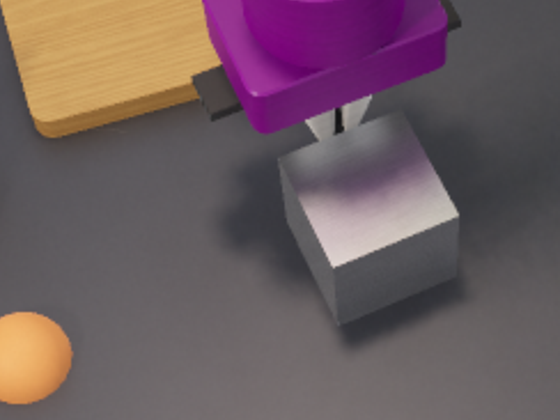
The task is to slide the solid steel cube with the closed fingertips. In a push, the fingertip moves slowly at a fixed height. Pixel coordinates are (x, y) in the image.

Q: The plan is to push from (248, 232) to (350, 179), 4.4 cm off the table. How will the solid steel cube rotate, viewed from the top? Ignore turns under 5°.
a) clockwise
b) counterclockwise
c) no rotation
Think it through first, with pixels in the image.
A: In the image, it goes mostly right.
The center of mass is at (369, 218). Projected to the push's height, it's at (368, 200).
The push's line passes above the center of mass.
Pushing right, above the center of mass, turns it clockwise.
Answer: a
